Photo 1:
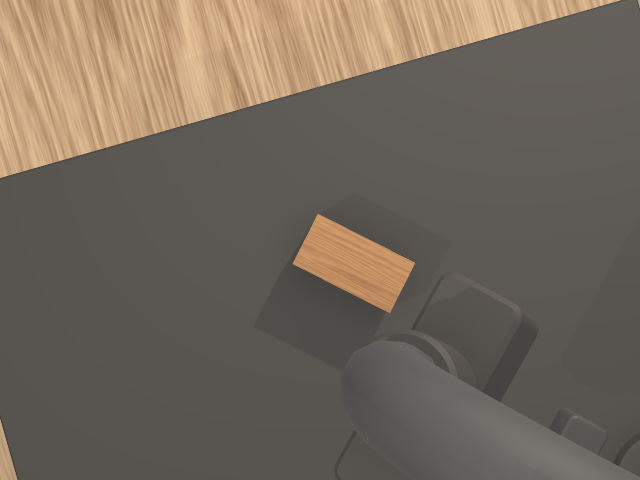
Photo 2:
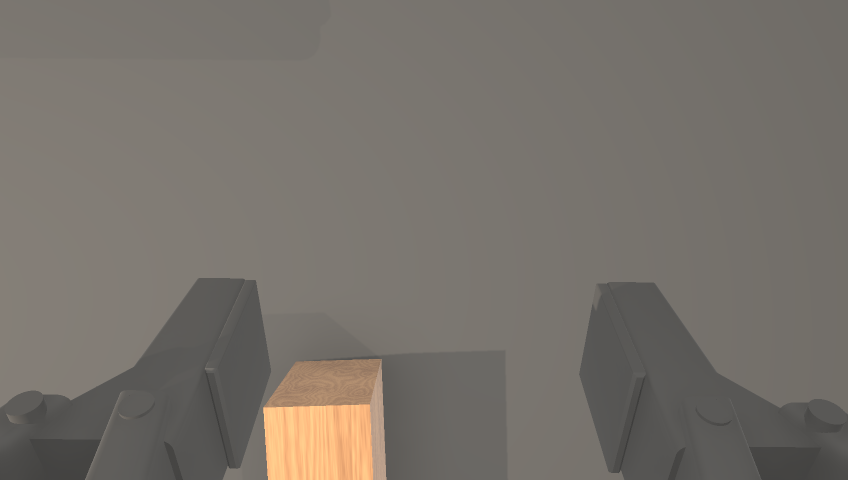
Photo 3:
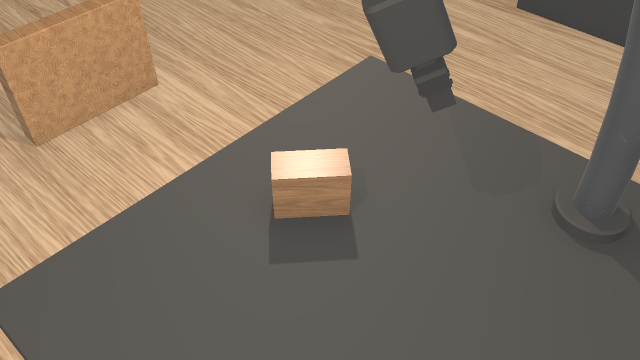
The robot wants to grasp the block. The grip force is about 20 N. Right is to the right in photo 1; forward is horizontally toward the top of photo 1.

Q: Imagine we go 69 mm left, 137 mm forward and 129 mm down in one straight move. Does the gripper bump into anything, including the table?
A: No
